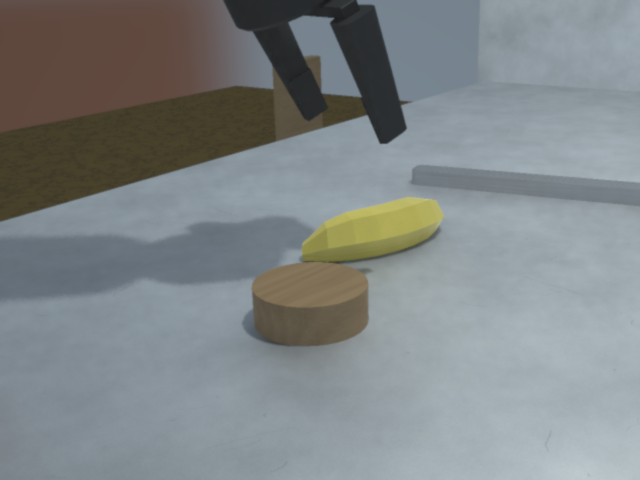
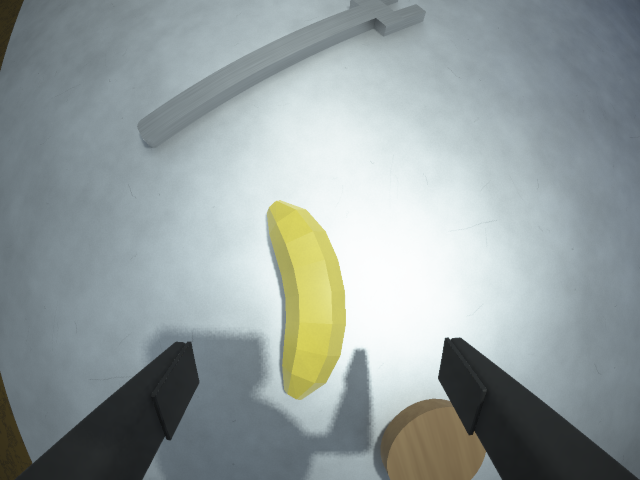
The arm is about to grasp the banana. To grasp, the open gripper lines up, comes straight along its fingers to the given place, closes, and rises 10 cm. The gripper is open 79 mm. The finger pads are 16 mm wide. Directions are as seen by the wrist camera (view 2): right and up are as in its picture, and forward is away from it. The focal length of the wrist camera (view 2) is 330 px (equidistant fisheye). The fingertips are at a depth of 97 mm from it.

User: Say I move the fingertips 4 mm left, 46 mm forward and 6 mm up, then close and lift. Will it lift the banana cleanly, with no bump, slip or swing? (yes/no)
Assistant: no

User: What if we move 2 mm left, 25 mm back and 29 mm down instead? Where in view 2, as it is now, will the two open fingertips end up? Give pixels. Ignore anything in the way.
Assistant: (174, 477) and (450, 475)

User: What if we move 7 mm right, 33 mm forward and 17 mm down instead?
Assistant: (240, 373) and (425, 368)

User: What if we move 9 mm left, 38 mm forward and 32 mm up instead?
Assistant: (204, 256) and (391, 253)

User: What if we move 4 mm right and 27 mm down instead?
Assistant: (214, 432) and (443, 426)
